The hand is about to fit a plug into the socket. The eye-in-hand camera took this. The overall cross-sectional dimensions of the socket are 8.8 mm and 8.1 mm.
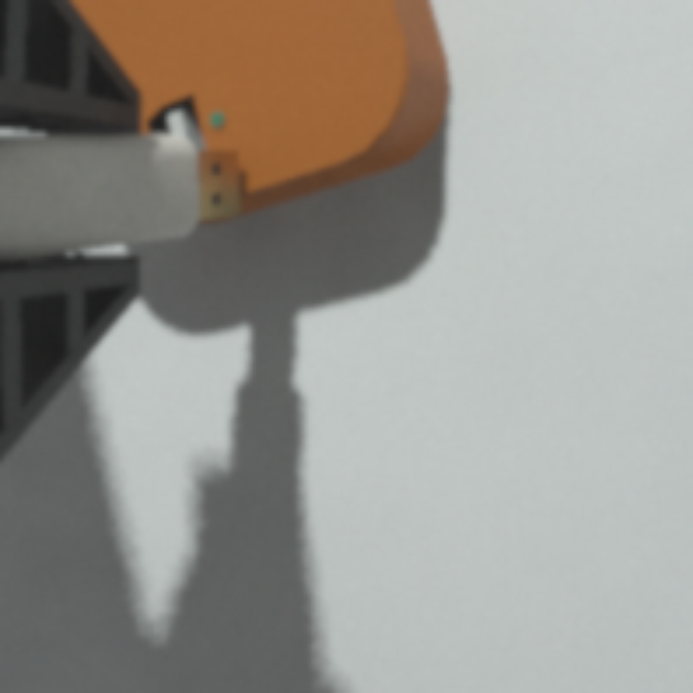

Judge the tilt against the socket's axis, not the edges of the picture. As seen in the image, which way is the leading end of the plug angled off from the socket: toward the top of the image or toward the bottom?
top
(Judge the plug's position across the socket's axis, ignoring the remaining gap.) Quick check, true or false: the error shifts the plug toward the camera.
True
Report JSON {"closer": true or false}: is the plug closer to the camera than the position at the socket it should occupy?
{"closer": true}
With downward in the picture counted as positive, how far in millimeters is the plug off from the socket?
+5.7 mm
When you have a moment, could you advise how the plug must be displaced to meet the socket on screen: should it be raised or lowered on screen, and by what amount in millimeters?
Raised, 5.7 mm
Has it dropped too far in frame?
Yes
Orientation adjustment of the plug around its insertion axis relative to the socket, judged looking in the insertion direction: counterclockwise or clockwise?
counterclockwise
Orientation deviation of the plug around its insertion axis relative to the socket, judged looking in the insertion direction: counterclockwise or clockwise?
clockwise
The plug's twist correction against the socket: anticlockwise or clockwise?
The twist correction is anticlockwise.
